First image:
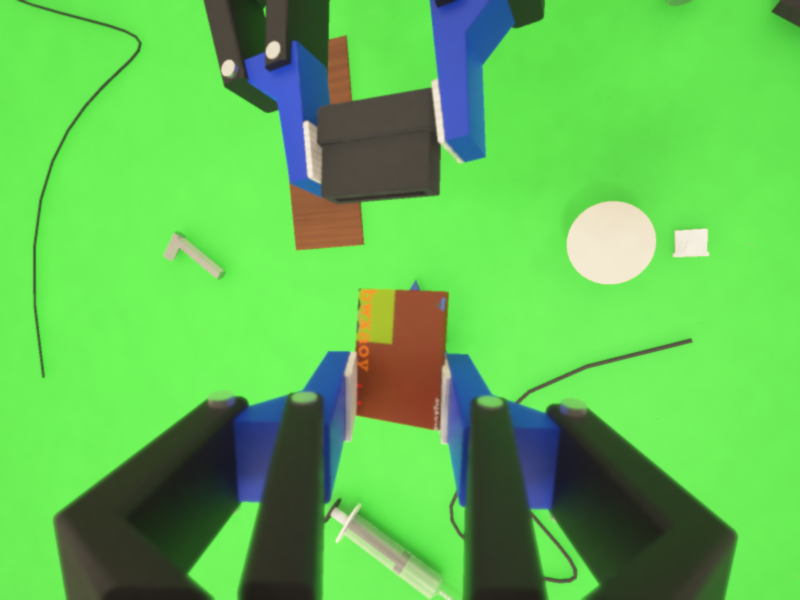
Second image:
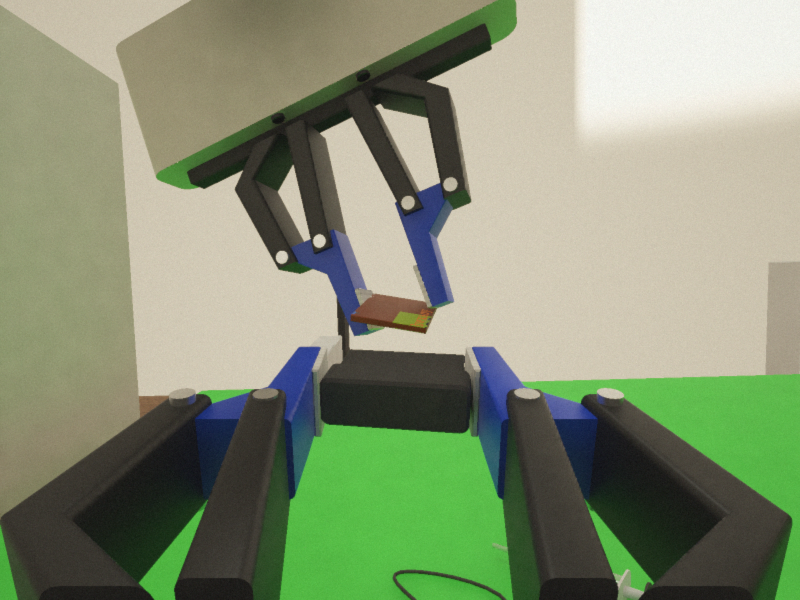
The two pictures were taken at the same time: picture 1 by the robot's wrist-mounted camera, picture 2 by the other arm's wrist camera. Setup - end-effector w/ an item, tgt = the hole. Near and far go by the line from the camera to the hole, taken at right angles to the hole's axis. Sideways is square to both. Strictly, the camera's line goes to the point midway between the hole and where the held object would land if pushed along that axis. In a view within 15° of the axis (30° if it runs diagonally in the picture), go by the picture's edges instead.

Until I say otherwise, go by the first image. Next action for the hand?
Tilt the item's back end 2° nearer to the camera, pivoting on its leading end. Turn it 7° clockwise, as seen from its back end. Shift the item 6.3 mm to the left and 7.0 mm further from the camera. Then guide it straight in.
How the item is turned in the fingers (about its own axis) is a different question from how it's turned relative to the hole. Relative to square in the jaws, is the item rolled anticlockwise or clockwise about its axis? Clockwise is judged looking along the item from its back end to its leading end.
Anticlockwise
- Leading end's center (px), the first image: (402, 289)
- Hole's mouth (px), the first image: (379, 196)
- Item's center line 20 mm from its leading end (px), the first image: (397, 372)
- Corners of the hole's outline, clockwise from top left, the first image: (333, 199), (422, 191), (427, 194), (339, 201)
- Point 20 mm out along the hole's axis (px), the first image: (376, 274)
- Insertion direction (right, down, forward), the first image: [0.03, -1.00, 0.04]
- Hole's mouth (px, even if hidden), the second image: (406, 366)
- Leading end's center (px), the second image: (387, 324)
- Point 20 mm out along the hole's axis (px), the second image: (414, 341)
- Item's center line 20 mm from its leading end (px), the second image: (399, 308)
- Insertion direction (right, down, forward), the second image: [-0.14, 0.26, -0.96]
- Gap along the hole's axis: 24.4 mm
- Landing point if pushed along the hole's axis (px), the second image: (373, 351)
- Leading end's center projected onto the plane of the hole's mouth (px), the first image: (404, 190)
